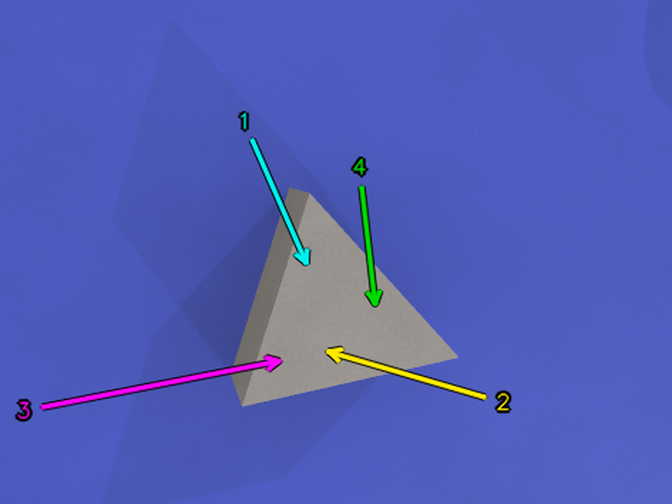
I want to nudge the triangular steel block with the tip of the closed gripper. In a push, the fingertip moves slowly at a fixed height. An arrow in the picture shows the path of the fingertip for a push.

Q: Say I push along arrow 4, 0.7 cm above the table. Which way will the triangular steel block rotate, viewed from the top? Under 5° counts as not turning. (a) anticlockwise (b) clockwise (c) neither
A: b

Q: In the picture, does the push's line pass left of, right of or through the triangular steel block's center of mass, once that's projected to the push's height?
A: Right of it

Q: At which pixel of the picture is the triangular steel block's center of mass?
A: (324, 308)

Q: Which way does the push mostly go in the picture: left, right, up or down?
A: down

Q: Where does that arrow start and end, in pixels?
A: From (361, 187) to (375, 303)
